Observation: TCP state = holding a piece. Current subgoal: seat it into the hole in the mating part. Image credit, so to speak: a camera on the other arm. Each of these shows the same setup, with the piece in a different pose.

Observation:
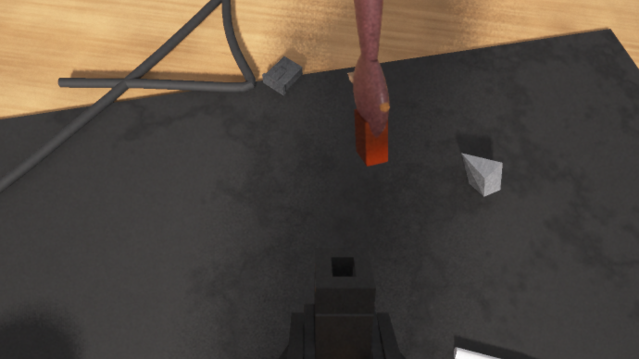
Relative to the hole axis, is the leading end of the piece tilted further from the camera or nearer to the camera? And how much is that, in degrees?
further, 9.0°
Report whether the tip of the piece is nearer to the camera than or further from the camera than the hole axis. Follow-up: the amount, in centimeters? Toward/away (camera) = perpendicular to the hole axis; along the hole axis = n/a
further, 0.1 cm
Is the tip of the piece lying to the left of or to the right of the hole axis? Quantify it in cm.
right, 0.4 cm

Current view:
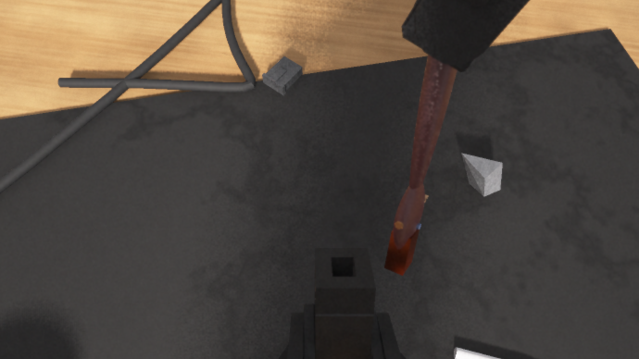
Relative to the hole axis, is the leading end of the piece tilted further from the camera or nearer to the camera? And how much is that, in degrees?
nearer, 2.1°
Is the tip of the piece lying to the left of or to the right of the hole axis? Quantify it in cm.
right, 1.0 cm

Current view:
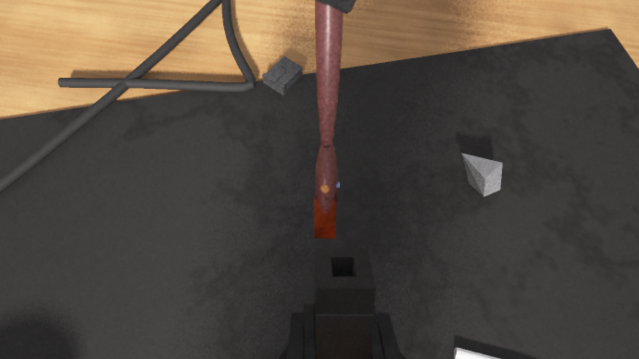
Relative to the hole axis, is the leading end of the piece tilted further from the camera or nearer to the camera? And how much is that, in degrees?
0.0°
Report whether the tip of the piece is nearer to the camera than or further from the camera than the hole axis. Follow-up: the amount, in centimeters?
nearer, 0.1 cm
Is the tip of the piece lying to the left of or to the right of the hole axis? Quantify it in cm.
left, 0.4 cm

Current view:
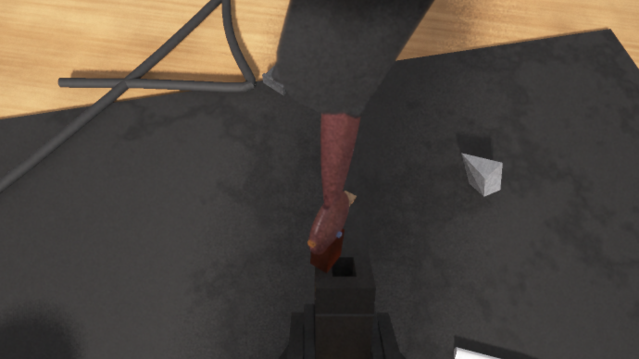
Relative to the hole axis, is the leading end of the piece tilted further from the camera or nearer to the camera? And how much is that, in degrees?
further, 19.1°
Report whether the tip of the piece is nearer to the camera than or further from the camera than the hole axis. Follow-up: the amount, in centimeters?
0.0 cm
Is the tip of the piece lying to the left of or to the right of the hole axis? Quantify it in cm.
left, 0.3 cm

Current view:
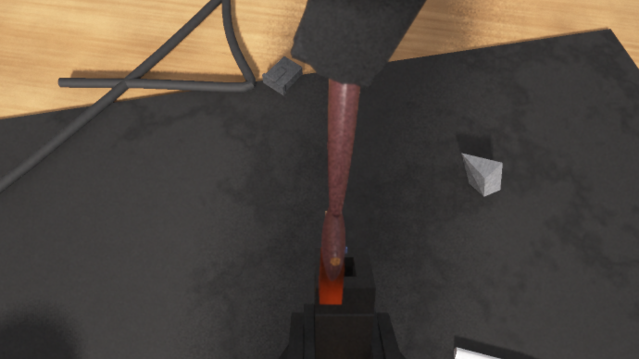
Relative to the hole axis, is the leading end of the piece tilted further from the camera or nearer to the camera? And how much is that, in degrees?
further, 1.1°
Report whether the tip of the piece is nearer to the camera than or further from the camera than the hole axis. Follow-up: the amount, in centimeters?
nearer, 0.8 cm
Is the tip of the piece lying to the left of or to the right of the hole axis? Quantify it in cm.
left, 0.2 cm

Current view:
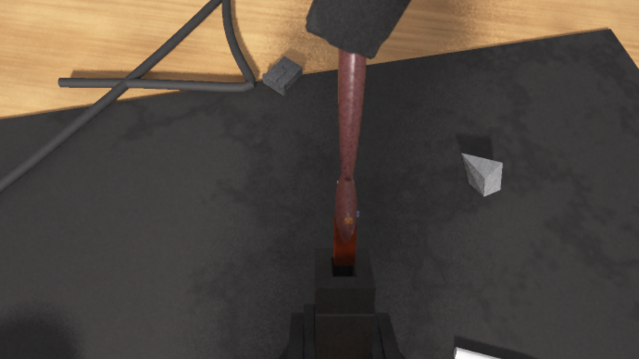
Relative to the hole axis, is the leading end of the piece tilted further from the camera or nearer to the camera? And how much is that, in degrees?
0.0°
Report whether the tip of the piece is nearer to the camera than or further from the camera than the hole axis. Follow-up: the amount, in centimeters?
0.0 cm
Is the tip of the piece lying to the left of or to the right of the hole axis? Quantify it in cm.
0.0 cm

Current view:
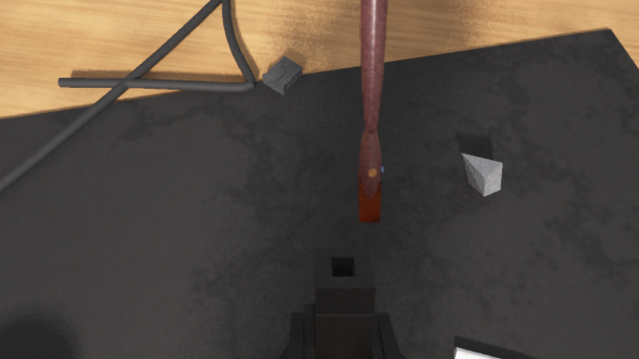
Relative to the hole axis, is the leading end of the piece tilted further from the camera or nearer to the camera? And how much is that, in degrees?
further, 0.6°
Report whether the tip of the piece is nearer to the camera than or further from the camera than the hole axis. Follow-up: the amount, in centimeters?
further, 0.3 cm
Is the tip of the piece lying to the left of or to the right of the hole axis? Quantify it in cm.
right, 0.4 cm
